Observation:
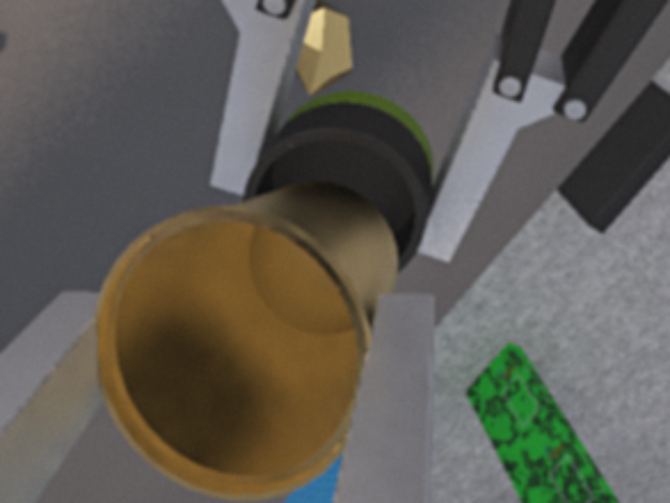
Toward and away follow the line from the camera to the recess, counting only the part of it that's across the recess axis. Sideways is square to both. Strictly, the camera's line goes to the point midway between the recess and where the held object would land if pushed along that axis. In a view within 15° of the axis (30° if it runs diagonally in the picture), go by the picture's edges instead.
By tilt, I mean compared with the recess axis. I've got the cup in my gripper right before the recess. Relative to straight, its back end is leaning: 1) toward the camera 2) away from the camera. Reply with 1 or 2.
1
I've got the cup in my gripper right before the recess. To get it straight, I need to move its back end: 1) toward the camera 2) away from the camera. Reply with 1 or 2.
2
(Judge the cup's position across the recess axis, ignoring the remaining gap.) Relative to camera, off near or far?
Far
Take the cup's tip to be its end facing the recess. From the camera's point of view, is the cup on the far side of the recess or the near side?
The far side
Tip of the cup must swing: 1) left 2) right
1
